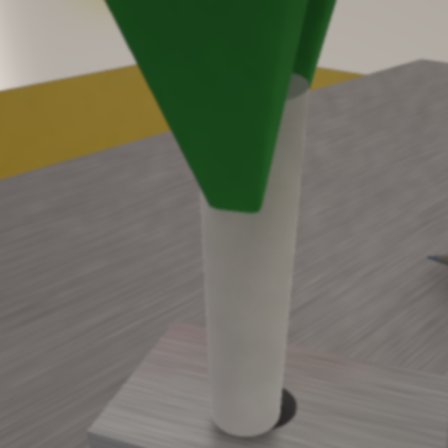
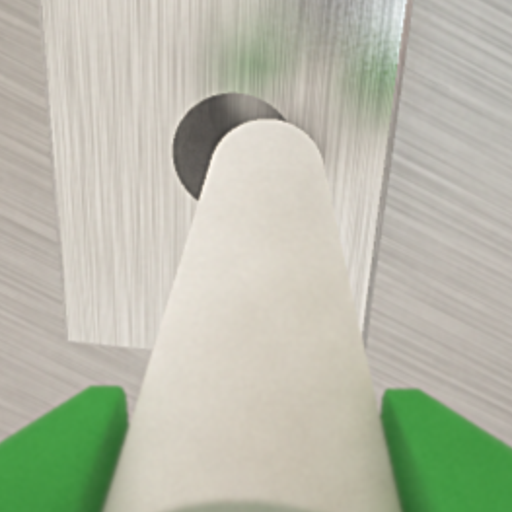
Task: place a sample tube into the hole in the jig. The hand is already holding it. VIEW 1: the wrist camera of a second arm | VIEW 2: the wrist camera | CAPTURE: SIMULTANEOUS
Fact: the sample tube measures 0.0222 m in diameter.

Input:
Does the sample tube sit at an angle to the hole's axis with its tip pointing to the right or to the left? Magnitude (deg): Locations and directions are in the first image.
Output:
Right, 1°

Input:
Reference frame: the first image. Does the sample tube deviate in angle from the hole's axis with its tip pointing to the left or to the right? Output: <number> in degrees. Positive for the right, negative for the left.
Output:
1

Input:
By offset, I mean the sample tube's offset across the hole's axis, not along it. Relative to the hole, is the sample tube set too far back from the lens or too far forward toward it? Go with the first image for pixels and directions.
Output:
Too far forward toward the lens, 5.6 mm.

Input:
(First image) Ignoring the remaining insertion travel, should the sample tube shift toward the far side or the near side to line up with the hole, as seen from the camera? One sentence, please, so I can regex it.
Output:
It should shift toward the far side.

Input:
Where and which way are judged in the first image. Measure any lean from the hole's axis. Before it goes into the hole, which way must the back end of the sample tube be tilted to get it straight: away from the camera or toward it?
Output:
The back end must be tilted 4° away from the camera.

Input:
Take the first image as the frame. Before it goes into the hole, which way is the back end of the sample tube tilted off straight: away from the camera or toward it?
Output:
The back end is tilted 4° toward the camera.
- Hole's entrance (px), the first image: [259, 404]
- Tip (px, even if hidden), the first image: [245, 413]
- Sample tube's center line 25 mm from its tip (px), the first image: [246, 353]
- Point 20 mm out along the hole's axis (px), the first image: [263, 355]
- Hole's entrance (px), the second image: [234, 156]
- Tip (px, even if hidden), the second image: [266, 173]
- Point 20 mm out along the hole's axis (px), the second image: [217, 190]
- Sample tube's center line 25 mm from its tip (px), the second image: [264, 223]
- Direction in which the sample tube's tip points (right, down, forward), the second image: [0.06, -0.39, 0.92]
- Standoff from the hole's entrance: 0.9 mm
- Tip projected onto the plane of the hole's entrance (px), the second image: [267, 172]
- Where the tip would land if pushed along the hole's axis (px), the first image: [245, 415]

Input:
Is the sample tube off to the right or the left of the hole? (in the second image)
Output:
It's off to the right.

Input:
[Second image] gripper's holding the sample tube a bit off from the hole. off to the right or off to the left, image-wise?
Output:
to the right
